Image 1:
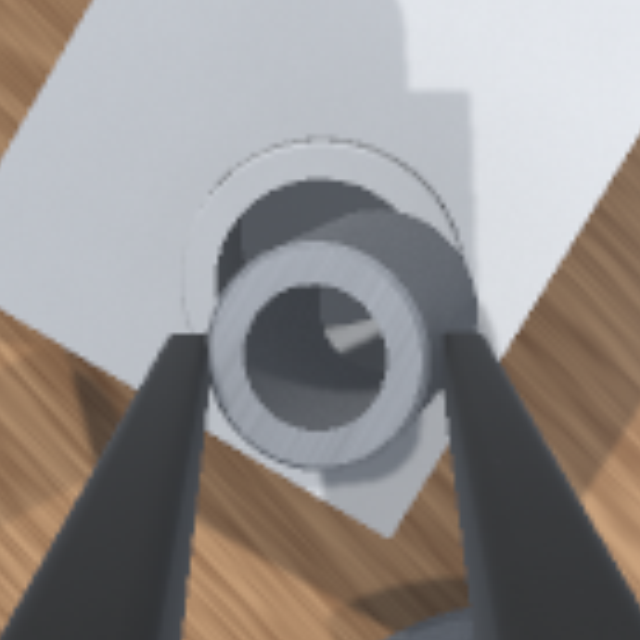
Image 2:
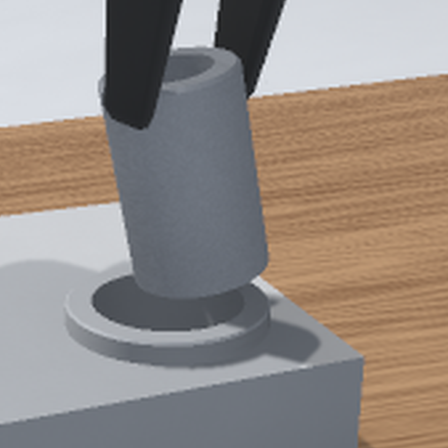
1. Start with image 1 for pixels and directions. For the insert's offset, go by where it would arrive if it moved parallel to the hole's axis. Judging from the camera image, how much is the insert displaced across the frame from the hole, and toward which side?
6.5 mm toward the right
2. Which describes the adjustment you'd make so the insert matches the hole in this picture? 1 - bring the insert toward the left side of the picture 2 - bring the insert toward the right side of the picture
1
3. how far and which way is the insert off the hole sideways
6.5 mm right
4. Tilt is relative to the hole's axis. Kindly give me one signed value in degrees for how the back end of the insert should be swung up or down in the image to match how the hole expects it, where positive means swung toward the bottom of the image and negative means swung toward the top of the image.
+6°
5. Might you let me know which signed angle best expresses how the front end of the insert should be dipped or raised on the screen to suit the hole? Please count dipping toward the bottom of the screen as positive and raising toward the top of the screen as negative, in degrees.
-6°
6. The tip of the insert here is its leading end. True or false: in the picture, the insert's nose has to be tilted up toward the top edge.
True
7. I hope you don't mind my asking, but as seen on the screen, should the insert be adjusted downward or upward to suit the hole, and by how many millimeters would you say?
Upward, 1.5 mm
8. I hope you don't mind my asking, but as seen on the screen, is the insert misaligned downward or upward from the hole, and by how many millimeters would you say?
Downward, 1.5 mm
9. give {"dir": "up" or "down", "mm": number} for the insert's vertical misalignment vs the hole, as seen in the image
{"dir": "down", "mm": 1.5}
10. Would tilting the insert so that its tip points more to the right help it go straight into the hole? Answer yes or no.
no
